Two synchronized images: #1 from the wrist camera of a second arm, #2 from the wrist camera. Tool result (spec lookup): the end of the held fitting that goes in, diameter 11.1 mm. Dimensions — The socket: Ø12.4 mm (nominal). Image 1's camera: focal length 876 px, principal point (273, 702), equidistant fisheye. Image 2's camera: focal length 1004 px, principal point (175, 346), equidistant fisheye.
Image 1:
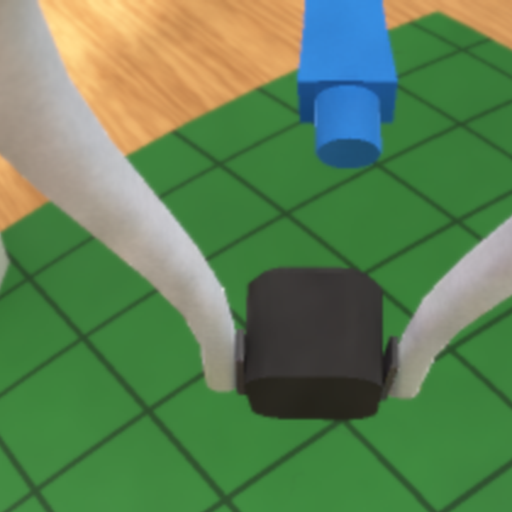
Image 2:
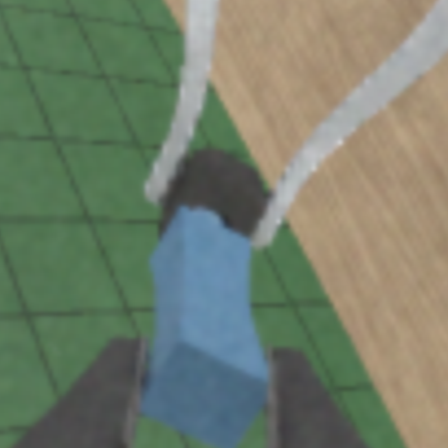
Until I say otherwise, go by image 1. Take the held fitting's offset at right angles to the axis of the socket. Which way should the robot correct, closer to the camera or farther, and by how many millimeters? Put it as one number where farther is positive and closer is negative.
+7.2 mm
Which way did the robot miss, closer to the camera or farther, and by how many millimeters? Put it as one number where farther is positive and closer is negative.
-7.2 mm
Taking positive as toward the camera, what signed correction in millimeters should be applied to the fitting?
-7.2 mm
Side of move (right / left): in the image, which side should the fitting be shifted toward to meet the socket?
Left
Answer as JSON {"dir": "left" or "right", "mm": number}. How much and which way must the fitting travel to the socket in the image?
{"dir": "left", "mm": 5.6}
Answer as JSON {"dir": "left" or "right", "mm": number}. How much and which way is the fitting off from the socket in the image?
{"dir": "right", "mm": 5.6}
